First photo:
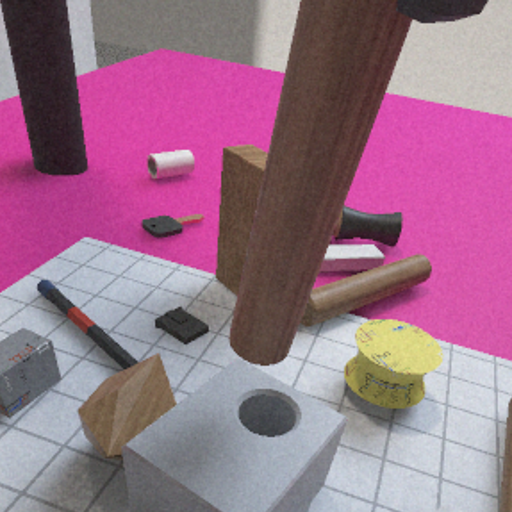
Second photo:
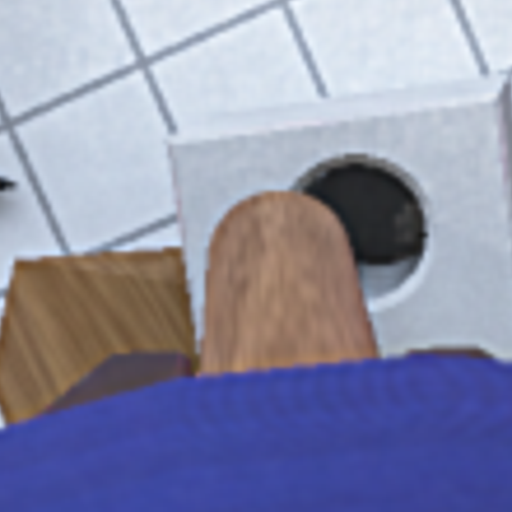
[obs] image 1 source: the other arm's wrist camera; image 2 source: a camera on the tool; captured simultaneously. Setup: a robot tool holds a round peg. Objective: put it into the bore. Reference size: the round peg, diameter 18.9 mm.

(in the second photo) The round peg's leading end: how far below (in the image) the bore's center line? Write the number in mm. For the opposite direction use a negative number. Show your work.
Leading end at [278, 259], bore at [356, 234]
Gap along the axis ≈ 22.8 mm
Pushed straight in, it lands at [301, 234]
Its miss has a component of 1.3 px down in the image
Scale that way ≈ 7.04 px/mm
Offset = 1.3 / 7.04 = 0.2 mm
Answer: 0.2

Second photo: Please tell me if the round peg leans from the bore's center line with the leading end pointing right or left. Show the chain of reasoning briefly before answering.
Leading end at [278, 259]
50 mm back along its center line: [288, 348]
If it were straight, that would be at [214, 330]
The difference has a component of 72.8 px right
At about 9.14 px/mm, that's 72.8 / 9.14 = 8.0 mm
Its back end leans asin(8.0 / 50) = 9° that way, so its leading end points left
Answer: left

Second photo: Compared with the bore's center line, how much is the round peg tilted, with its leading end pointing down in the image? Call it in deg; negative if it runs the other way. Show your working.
Leading end at [278, 259]
50 mm back along its center line: [288, 348]
If it were straight, that would be at [214, 330]
The difference has a component of 16.9 px down in the image
At about 9.08 px/mm, that's 16.9 / 9.08 = 1.9 mm
Its back end leans asin(1.9 / 50) = 2° that way, so its leading end points up in the image
Answer: -2
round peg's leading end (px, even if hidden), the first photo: [258, 345]
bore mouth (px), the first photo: [267, 411]
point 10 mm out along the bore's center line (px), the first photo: [271, 389]
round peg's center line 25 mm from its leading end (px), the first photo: [277, 279]
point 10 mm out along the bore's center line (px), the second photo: [348, 245]
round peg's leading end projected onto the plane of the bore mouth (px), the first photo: [250, 399]

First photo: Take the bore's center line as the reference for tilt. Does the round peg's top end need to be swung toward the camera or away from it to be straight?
The top end needs to be swung away from the camera.

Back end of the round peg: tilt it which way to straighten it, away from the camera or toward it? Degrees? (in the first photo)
Away from the camera, 7°
